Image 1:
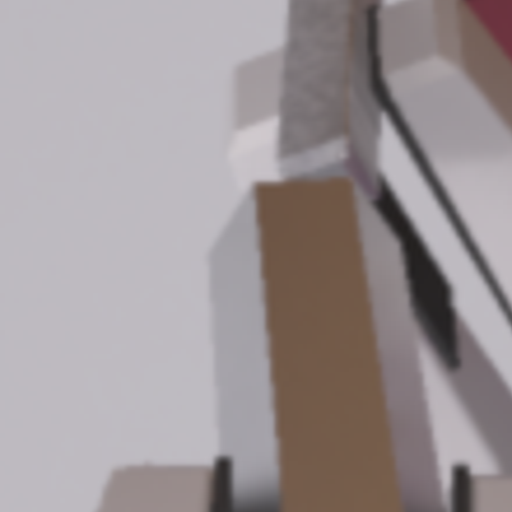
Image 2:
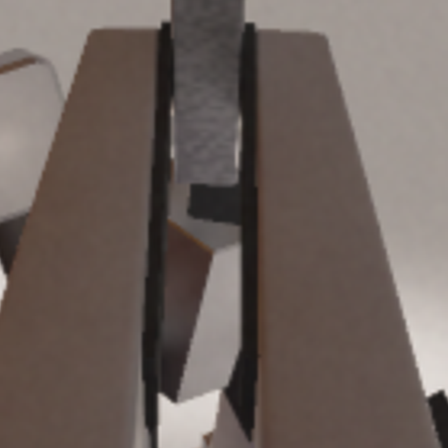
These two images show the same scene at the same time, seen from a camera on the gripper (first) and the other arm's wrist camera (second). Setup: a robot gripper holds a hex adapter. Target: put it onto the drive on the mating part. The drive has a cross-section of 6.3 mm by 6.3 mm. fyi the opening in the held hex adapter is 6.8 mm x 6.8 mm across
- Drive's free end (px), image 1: [327, 189]
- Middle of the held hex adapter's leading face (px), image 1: [303, 246]
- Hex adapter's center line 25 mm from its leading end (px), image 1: [329, 470]
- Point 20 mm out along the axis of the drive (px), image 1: [318, 360]
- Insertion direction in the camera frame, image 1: [0.03, -0.70, 0.71]
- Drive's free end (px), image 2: [206, 163]
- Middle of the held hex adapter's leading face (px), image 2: [221, 195]
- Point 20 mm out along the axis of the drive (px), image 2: [204, 257]
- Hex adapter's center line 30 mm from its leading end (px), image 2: [190, 321]
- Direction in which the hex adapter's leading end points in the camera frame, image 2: [0.11, -0.60, -0.80]
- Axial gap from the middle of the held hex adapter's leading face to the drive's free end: 6.4 mm
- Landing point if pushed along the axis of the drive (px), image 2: [222, 163]
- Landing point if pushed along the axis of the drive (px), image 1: [307, 195]
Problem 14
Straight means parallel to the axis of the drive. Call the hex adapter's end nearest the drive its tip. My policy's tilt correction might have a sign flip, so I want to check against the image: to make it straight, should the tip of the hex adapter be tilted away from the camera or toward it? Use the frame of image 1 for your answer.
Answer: The tip should be tilted toward the camera.
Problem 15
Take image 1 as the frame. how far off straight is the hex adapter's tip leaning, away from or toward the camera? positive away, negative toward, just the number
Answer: +2.4°
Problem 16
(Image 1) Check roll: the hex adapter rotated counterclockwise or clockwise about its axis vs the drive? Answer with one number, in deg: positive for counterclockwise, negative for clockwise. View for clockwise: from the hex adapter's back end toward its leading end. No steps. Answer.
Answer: 5.5
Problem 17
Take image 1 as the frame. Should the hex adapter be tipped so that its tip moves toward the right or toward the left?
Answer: Its tip should move toward the right.
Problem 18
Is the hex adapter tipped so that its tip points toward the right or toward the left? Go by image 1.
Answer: Its tip points toward the left.
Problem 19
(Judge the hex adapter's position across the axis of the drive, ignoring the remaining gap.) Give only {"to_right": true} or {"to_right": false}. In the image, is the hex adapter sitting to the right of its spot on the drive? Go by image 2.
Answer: {"to_right": true}
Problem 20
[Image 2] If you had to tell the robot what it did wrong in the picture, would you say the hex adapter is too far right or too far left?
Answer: I'd say it's too far right.
